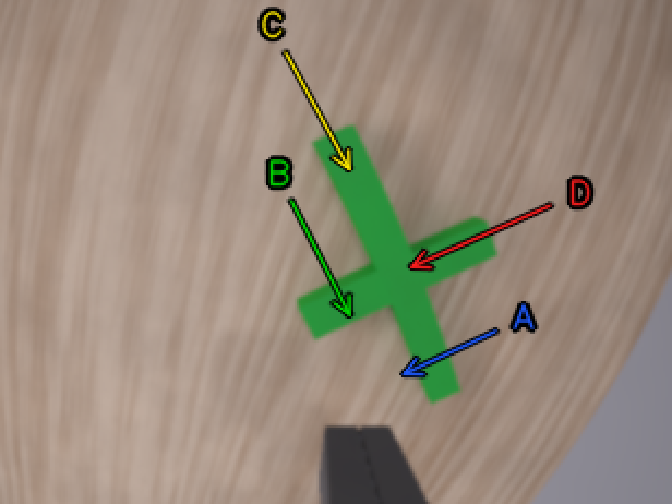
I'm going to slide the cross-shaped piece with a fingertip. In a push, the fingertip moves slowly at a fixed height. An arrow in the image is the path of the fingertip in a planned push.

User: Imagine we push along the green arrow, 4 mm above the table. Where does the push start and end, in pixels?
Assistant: From (291, 200) to (349, 314)

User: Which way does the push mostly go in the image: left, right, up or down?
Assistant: down

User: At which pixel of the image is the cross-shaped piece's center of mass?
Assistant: (398, 275)

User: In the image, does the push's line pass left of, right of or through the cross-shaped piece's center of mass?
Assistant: Left of it

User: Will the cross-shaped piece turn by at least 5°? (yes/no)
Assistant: yes
